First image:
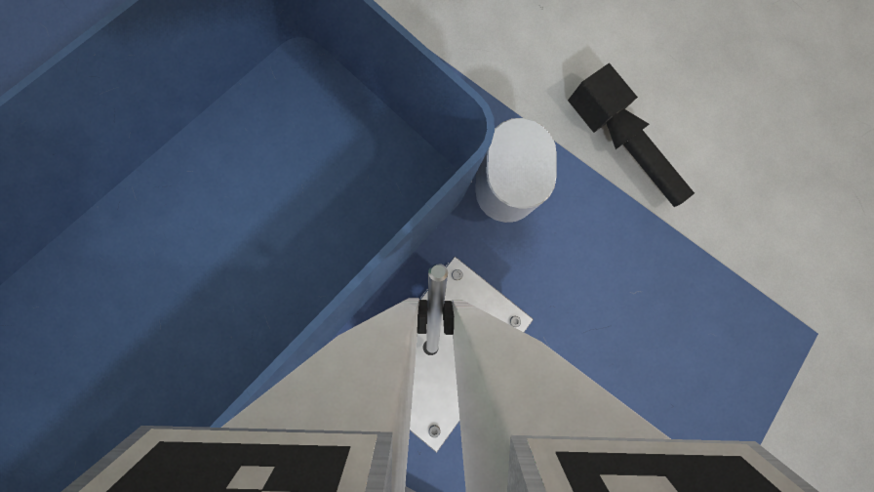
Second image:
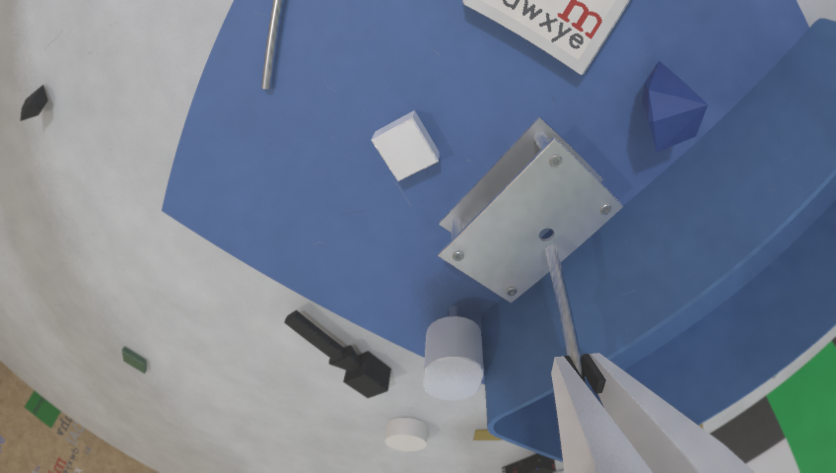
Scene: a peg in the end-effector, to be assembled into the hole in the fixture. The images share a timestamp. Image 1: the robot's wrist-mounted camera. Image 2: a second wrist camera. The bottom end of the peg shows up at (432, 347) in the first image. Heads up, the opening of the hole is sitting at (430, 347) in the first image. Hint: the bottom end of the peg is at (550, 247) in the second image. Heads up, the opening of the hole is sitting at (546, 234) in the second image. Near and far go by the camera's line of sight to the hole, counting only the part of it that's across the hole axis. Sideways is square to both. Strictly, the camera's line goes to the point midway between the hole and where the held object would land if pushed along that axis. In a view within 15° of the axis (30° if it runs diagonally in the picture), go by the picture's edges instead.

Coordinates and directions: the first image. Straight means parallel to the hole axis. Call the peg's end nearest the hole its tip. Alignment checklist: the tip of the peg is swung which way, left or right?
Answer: right
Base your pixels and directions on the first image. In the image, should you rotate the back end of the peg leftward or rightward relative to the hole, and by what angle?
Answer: Rightward, 3°
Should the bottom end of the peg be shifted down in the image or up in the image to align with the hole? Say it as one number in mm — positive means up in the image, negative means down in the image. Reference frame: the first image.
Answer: -0.5
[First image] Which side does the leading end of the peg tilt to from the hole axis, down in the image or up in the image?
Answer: Down
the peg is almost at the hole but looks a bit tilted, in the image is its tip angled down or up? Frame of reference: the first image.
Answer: its tip is angled down.
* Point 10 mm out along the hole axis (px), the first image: (432, 349)
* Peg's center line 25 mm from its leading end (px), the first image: (433, 328)
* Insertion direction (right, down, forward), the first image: [-0.08, 0.17, 0.98]
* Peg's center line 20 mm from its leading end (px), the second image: (561, 296)
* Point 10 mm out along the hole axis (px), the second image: (552, 250)
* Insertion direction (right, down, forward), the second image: [0.06, -0.56, 0.82]
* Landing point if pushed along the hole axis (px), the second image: (546, 236)
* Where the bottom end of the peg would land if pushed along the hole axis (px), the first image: (431, 345)
